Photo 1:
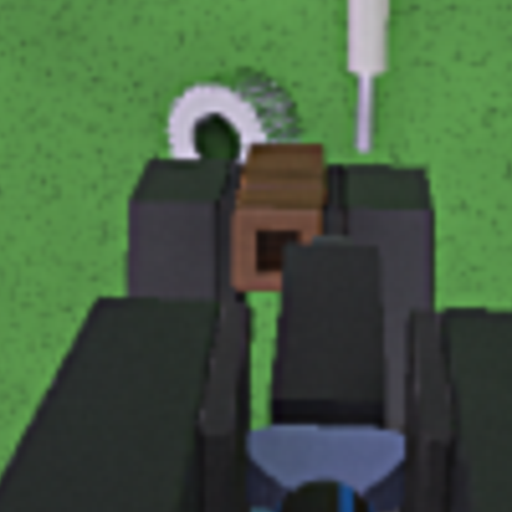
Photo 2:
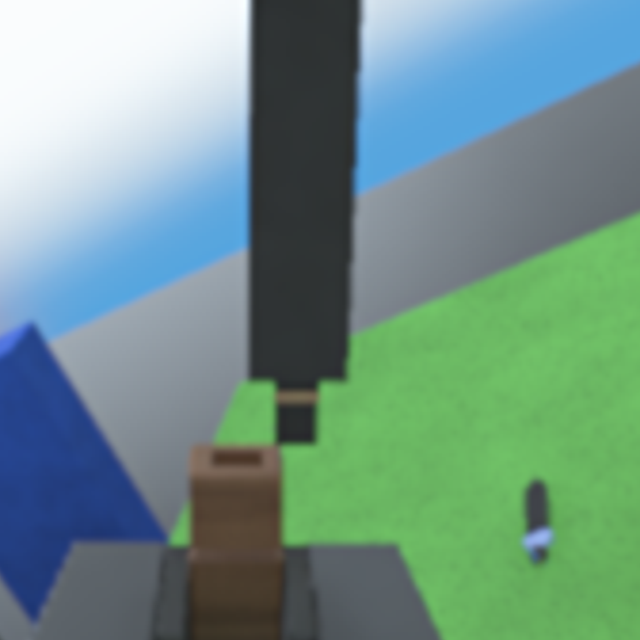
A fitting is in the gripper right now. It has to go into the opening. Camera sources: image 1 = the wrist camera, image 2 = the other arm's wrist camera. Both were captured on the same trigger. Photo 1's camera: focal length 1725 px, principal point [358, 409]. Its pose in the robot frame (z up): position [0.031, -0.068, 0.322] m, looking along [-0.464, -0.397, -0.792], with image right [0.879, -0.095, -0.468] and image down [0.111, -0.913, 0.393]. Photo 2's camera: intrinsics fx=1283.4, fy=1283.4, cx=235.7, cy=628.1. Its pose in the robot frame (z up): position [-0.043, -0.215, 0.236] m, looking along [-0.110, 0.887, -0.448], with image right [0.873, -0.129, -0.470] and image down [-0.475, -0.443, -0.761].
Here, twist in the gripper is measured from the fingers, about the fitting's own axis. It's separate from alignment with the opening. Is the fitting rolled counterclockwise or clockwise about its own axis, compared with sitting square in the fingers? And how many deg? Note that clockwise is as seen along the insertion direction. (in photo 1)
Can't tell exactly from this view: somewhere between 4° clockwise and 28° counterclockwise. A closer look or another angle would help.
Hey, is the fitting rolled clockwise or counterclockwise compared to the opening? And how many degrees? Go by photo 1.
Can't tell exactly from this view: probably between 10° clockwise and 22° counterclockwise. I'd look again from closer, or from another side.
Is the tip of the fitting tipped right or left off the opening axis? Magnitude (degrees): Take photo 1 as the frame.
0°
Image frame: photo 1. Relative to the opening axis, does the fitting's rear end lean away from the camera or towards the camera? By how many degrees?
0°
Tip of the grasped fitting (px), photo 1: [332, 254]
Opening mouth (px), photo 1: [277, 252]
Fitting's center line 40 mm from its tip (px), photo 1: [326, 445]
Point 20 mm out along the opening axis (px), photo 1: [267, 333]
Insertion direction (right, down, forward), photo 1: [0.00, -0.40, 0.92]
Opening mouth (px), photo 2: [236, 457]
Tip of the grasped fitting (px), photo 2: [295, 439]
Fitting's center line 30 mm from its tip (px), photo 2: [303, 36]
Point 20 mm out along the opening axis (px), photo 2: [236, 204]
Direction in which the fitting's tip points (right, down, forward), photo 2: [0.00, 0.89, 0.45]
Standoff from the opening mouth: 1.4 mm
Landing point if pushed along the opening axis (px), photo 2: [294, 455]
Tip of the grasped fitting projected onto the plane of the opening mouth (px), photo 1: [332, 249]
